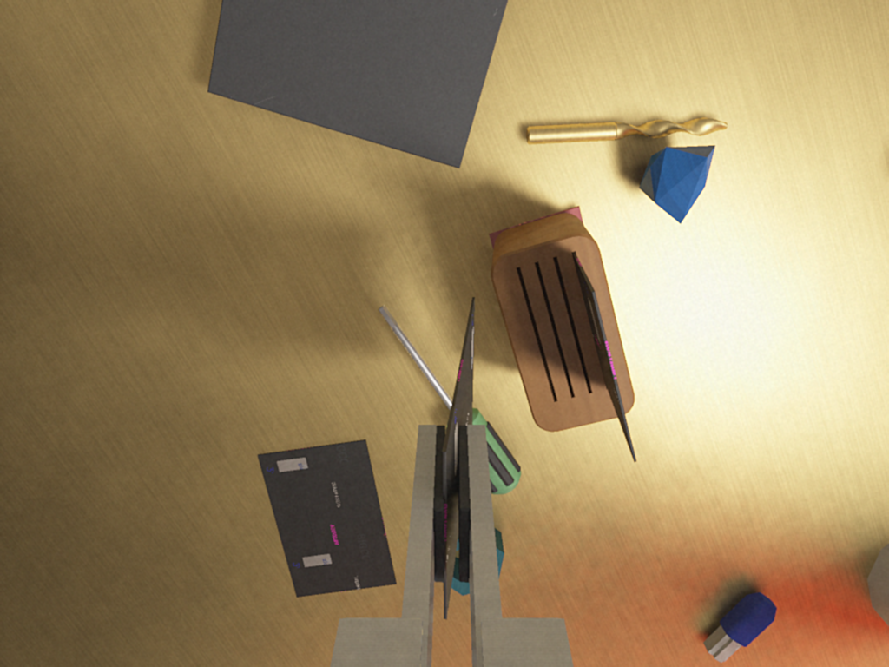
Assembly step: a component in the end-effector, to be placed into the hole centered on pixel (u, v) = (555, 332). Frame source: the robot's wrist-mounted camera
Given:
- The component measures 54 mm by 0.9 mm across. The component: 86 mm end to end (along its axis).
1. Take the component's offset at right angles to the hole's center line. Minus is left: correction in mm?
30.5 mm

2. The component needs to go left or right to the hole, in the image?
Right

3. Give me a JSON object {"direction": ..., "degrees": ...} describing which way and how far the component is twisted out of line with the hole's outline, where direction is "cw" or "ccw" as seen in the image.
{"direction": "cw", "degrees": 18}

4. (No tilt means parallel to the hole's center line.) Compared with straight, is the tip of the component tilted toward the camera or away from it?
The tip is tilted 7° toward the camera.

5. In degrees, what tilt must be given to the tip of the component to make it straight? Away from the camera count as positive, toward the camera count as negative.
+7°

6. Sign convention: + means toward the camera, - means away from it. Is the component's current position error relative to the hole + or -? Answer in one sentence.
The error is -.

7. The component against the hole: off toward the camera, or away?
away

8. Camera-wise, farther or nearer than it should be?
Farther
